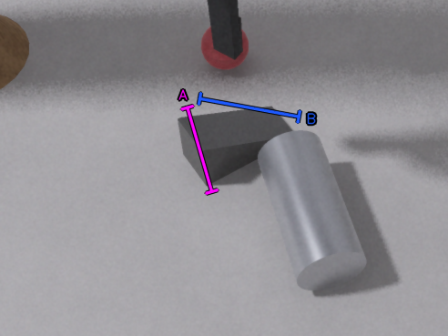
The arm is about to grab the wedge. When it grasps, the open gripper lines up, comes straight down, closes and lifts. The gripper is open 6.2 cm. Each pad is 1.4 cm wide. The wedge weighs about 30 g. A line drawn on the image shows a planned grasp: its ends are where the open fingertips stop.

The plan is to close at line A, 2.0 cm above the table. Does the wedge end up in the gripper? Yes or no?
Yes
